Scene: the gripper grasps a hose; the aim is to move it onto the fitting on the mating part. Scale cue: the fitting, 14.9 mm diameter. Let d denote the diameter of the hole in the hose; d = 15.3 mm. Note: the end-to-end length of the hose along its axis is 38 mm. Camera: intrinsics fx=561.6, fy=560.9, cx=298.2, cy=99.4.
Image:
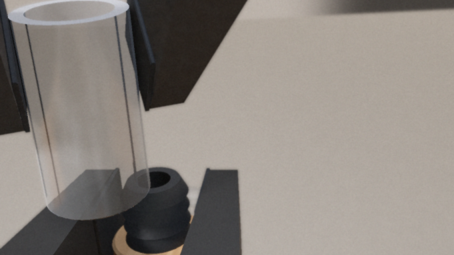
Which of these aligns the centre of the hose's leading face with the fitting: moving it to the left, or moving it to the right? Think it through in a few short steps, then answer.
Leading end at (99, 192), fitting at (153, 179)
Gap along the axis ≈ 2.0 mm
Pushed straight on, it lands at (101, 200)
Its miss has a component of 54.6 px to the left
Scale that way ≈ 4.95 px/mm
Offset = 54.6 / 4.95 = 11.0 mm
Answer: Right
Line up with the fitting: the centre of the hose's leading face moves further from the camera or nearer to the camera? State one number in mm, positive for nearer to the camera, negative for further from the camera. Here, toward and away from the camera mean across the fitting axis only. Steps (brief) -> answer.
Leading end at (99, 192), fitting at (153, 179)
Gap along the axis ≈ 2.0 mm
Pushed straight on, it lands at (101, 200)
Its miss has a component of 12.3 px nearer to the camera
Scale that way ≈ 2.34 px/mm
Offset = 12.3 / 2.34 = 5.3 mm
Answer: -5.3
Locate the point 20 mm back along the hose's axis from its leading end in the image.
(85, 102)
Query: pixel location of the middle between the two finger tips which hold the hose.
(81, 80)
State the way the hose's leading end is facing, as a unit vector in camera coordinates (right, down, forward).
[0.00, 0.92, 0.39]
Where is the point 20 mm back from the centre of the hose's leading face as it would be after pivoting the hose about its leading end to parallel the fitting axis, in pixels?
(85, 101)
